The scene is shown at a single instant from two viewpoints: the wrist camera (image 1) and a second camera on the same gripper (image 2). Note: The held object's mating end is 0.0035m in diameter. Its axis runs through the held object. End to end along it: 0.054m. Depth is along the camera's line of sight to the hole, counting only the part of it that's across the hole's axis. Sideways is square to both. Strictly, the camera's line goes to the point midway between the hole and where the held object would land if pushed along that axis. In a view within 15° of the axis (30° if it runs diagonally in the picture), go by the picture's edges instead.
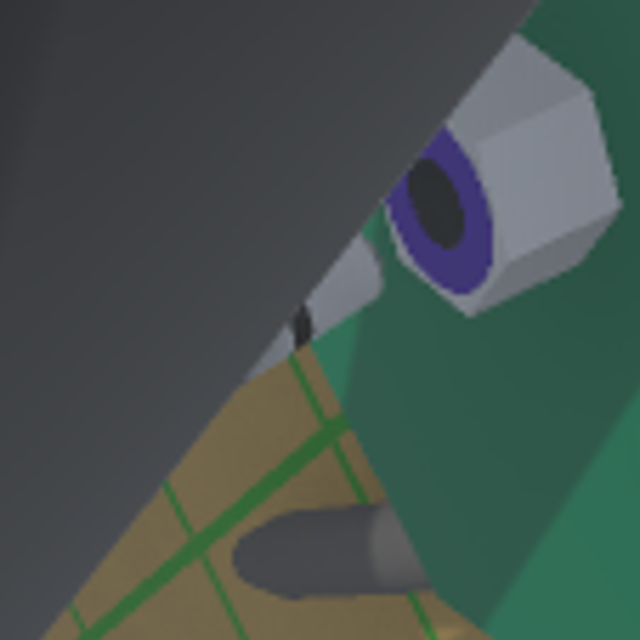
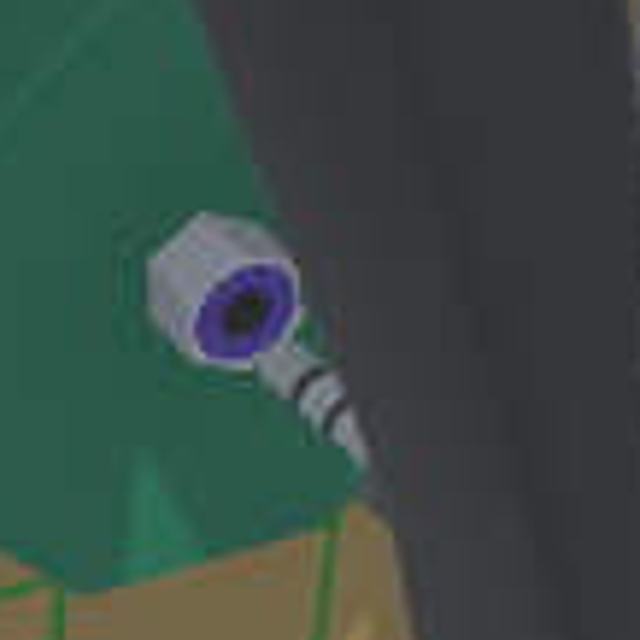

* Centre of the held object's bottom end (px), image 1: [364, 255]
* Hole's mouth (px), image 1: [436, 203]
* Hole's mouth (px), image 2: [246, 313]
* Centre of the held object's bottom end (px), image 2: [273, 354]
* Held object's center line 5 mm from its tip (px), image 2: [318, 393]
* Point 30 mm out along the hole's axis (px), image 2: [488, 561]
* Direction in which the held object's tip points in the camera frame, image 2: [-0.71, -0.58, 0.41]
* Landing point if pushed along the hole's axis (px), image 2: [249, 329]
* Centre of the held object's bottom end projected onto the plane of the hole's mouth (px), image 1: [428, 225]
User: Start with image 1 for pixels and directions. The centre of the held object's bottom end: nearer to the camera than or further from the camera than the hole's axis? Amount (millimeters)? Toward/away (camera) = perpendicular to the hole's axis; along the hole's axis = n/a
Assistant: 1.4 mm further
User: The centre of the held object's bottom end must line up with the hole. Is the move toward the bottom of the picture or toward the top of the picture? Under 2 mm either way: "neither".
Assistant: neither
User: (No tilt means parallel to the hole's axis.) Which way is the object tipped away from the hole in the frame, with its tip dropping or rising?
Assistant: rising
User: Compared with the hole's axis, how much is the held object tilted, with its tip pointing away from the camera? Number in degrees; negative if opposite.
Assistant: -1
